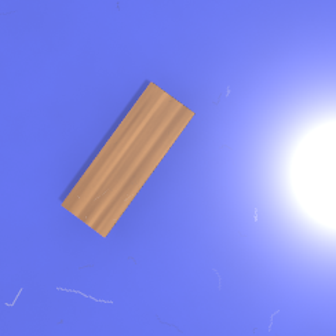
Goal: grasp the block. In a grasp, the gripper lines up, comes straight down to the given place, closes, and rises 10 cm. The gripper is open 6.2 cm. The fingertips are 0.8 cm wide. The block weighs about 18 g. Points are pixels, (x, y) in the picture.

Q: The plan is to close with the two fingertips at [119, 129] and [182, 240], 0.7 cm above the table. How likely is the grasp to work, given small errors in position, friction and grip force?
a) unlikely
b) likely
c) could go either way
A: a
